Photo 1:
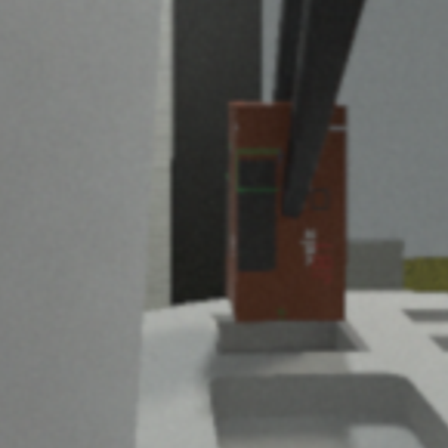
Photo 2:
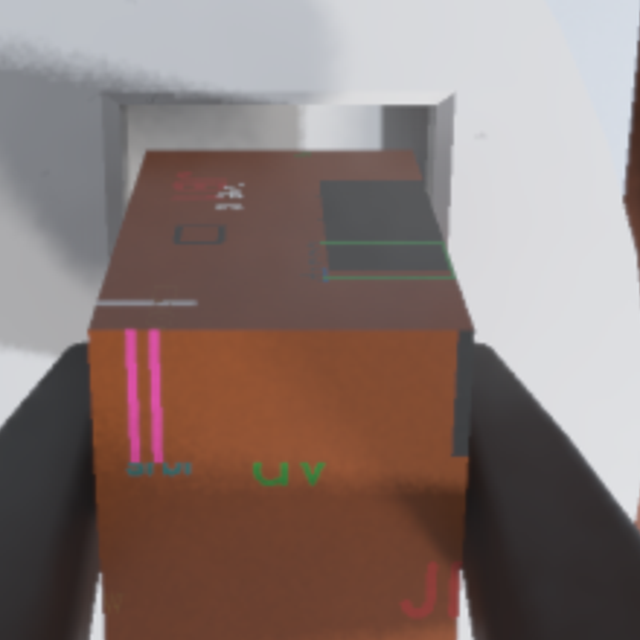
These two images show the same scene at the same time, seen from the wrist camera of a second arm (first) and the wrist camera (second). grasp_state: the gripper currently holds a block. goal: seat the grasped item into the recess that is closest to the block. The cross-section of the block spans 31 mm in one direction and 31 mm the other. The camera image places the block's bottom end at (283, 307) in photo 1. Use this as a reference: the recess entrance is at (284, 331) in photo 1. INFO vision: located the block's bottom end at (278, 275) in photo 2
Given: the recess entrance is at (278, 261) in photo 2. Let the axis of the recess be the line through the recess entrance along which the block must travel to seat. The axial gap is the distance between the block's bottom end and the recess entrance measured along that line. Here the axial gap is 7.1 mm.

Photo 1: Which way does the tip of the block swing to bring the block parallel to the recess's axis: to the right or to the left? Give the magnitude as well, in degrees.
0.0°
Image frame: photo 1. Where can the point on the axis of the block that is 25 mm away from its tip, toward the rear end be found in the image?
(284, 223)
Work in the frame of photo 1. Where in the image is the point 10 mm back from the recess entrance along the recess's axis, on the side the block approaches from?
(285, 297)
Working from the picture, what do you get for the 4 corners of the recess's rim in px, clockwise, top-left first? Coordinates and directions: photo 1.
(215, 315), (336, 313), (363, 349), (224, 352)
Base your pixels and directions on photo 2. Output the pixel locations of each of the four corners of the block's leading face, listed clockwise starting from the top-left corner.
(146, 149), (412, 149), (403, 394), (154, 394)
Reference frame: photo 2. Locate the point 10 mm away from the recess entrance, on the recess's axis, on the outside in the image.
(278, 287)
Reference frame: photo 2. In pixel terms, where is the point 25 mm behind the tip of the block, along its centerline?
(279, 351)
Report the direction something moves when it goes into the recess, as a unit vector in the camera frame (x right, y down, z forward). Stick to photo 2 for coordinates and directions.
[0.00, -0.40, 0.92]
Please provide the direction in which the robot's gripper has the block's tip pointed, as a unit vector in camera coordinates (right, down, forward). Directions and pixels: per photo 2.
[0.00, -0.40, 0.92]
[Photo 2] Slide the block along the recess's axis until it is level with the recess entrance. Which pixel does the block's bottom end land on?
(278, 257)
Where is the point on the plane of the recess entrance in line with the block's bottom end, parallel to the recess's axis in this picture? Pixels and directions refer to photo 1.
(283, 331)
